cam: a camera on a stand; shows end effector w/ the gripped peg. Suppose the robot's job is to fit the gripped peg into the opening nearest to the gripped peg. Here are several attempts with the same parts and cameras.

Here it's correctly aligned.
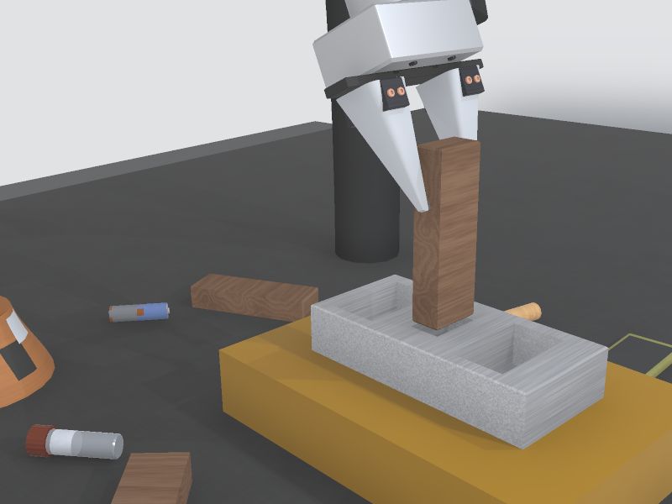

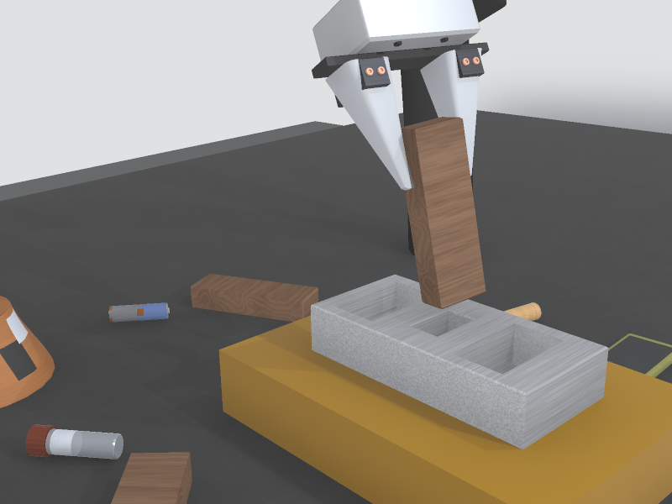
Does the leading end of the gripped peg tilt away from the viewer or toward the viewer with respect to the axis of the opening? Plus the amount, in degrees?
toward, 2°

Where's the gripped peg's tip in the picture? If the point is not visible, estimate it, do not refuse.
(454, 298)

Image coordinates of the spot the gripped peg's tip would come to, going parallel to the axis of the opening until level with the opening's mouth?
(453, 317)

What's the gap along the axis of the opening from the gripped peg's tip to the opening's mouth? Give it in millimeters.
13.5 mm

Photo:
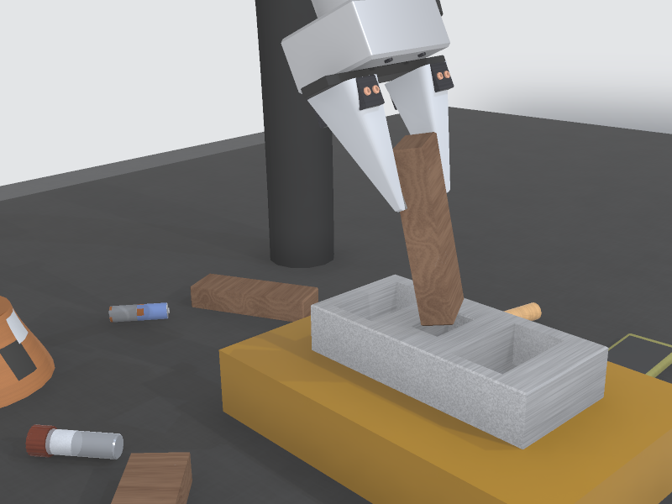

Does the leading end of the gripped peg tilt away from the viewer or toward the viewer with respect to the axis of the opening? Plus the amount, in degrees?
away, 2°

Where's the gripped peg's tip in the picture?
(443, 313)

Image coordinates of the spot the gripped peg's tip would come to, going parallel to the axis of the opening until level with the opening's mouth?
(443, 322)

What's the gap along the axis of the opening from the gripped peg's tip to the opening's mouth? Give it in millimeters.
6.1 mm

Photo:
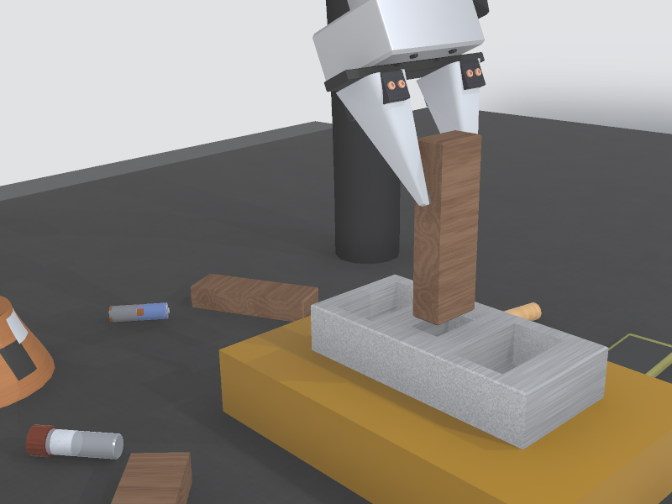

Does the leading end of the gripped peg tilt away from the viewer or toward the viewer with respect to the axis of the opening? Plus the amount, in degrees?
0°

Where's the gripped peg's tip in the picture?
(443, 313)

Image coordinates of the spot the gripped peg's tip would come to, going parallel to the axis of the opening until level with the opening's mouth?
(443, 323)

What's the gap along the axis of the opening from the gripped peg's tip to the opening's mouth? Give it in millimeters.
6.7 mm

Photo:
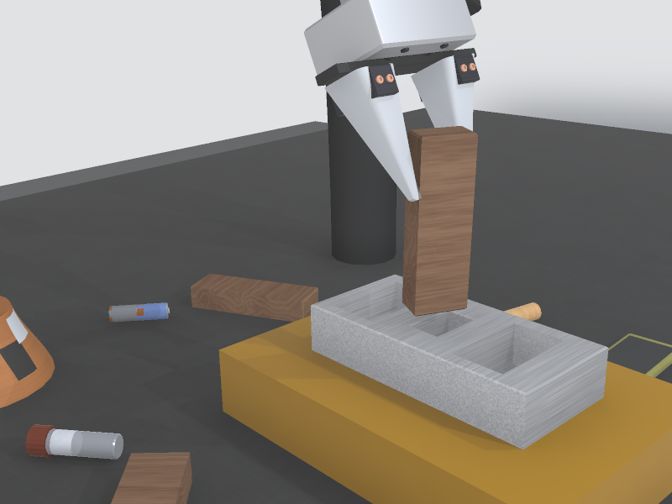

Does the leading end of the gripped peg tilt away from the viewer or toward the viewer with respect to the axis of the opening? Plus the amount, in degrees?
away, 3°

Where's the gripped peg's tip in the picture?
(434, 306)

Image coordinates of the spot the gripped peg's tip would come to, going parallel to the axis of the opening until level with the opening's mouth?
(433, 321)

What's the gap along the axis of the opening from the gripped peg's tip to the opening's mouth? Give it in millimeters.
10.3 mm

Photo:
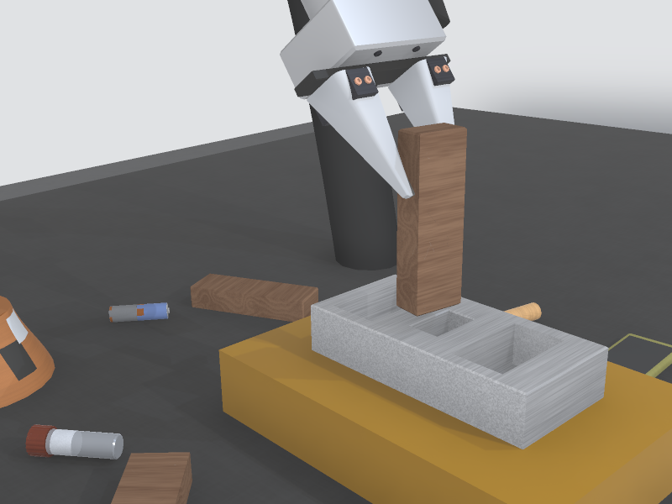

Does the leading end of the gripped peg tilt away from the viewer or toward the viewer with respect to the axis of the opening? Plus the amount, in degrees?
0°

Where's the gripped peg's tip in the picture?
(428, 305)

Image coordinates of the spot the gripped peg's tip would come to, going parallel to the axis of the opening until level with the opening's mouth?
(428, 322)

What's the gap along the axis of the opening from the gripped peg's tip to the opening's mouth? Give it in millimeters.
11.2 mm

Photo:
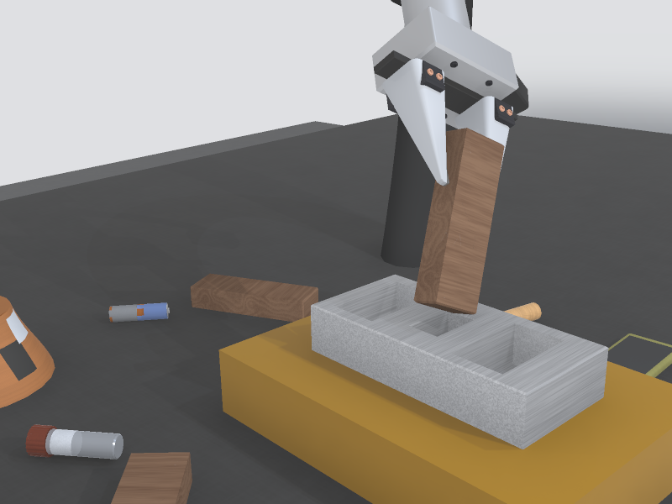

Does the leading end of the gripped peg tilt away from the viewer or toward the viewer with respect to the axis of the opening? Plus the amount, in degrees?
toward, 29°

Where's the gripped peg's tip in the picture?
(444, 308)

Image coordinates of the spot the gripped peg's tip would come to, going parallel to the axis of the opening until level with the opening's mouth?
(444, 323)

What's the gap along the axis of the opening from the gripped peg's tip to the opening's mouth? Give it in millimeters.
10.2 mm

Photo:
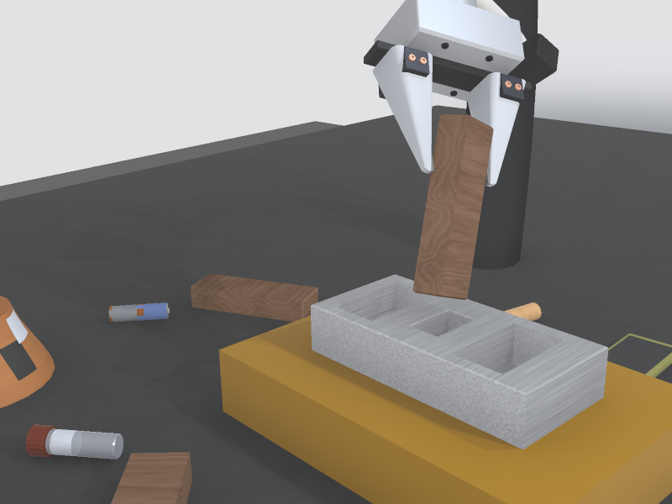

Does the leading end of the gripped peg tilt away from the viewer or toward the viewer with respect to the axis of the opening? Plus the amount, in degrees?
toward, 21°

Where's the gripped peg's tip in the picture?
(440, 296)

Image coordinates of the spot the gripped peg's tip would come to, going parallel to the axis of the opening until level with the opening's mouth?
(439, 319)

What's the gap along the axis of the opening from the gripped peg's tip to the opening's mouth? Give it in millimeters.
15.9 mm
